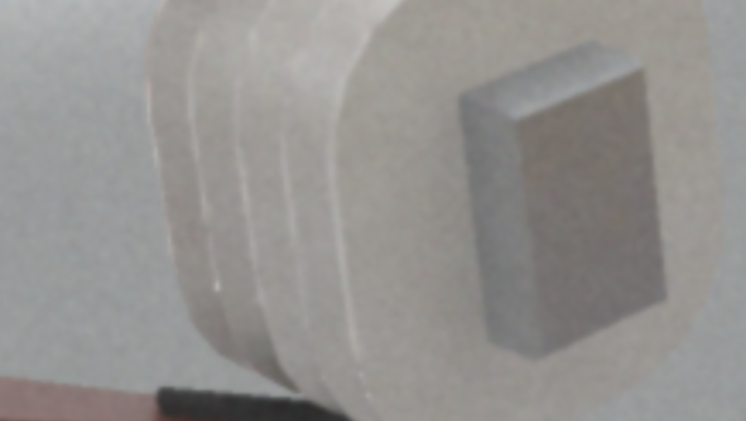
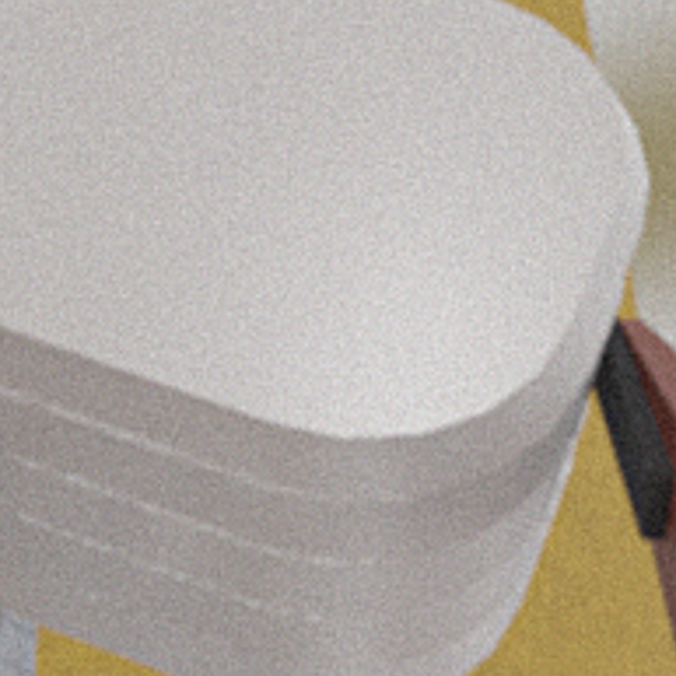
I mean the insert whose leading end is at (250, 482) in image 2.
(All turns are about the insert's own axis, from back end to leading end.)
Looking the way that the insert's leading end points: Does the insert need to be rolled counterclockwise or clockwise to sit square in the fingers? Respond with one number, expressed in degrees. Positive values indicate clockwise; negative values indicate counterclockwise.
-20
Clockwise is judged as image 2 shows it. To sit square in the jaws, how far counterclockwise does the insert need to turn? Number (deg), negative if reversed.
20
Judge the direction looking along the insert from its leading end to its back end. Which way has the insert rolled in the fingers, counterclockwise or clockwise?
Counterclockwise
